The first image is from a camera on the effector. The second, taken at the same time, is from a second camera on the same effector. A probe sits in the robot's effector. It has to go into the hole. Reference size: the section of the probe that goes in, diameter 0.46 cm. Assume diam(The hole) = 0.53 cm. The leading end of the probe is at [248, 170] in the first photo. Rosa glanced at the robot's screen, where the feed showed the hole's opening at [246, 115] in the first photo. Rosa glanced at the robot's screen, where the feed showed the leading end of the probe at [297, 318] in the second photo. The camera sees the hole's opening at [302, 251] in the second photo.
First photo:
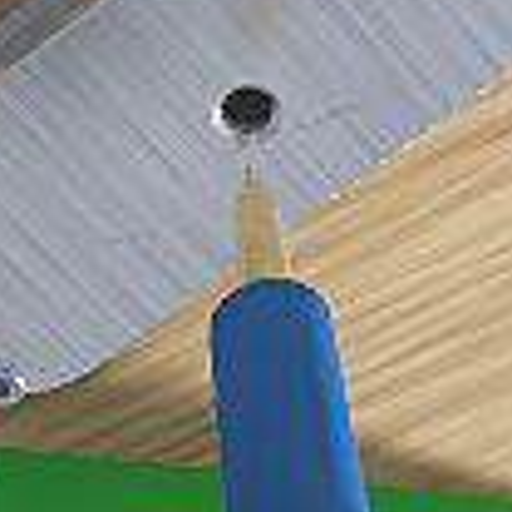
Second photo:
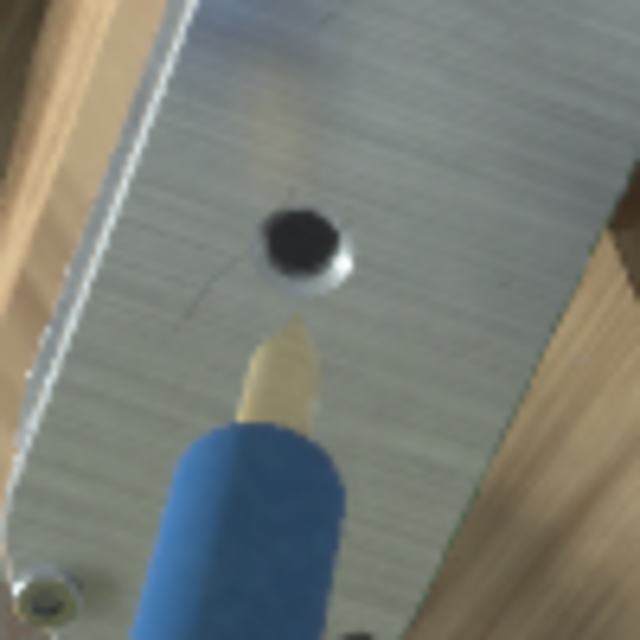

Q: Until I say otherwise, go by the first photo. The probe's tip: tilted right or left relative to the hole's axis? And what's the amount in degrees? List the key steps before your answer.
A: Tip at [248, 170]
30 mm back along its center line: [280, 395]
If it were straight, that would be at [247, 384]
The difference has a component of 33.1 px right
At about 12.69 px/mm, that's 33.1 / 12.69 = 2.6 mm
Its back end leans asin(2.6 / 30) = 5° that way, so its tip points left
Final answer: left, 5 degrees

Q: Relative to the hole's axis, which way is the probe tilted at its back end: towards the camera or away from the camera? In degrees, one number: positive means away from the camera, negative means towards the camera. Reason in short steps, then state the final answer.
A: Tip at [248, 170]
30 mm back along its center line: [280, 395]
If it were straight, that would be at [247, 384]
The difference has a component of 12.6 px away from the camera
At about 10.37 px/mm, that's 12.6 / 10.37 = 1.2 mm
Its back end leans asin(1.2 / 30) = 2° that way, so its tip points towards the camera
Final answer: 2
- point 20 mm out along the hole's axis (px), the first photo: [245, 235]
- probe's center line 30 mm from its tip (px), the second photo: [242, 570]
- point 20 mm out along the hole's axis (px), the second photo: [299, 395]
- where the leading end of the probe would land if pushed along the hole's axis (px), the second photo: [299, 252]
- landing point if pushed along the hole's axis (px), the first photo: [249, 115]
